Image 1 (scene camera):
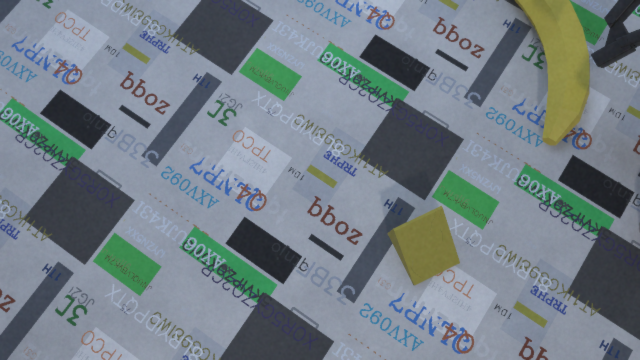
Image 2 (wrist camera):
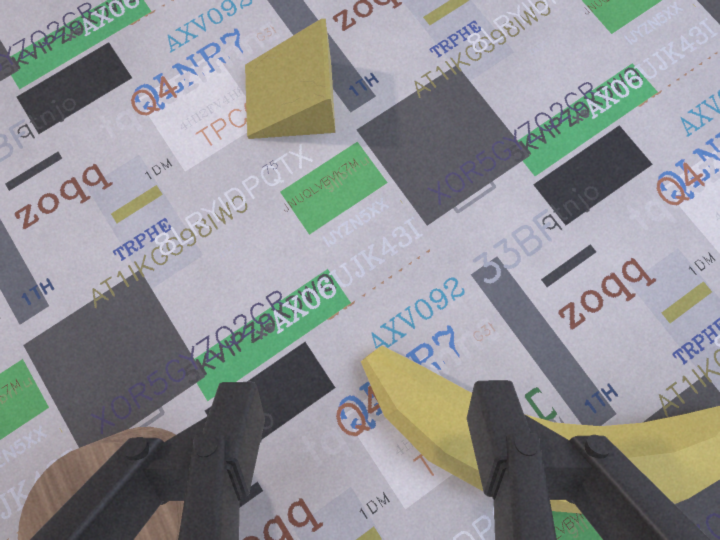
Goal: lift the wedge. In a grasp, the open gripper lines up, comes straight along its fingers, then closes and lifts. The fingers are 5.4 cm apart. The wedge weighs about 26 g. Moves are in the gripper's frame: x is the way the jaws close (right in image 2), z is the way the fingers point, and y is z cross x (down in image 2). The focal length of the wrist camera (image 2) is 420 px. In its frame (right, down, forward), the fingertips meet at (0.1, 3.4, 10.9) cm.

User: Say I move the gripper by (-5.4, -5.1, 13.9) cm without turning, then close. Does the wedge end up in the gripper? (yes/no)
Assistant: no
